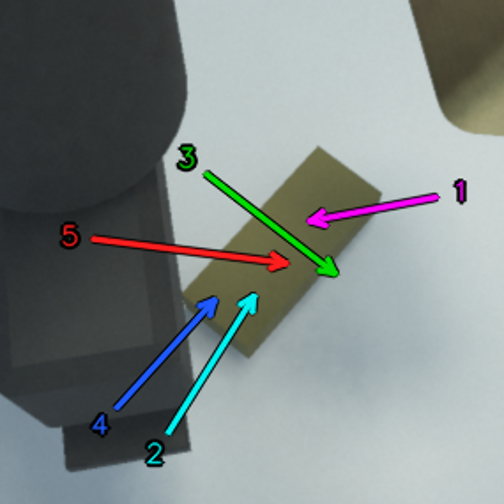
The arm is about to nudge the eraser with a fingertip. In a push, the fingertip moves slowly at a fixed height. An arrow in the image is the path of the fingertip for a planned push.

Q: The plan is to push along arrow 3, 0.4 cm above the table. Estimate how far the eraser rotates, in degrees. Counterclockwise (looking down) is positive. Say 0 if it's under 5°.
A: -40
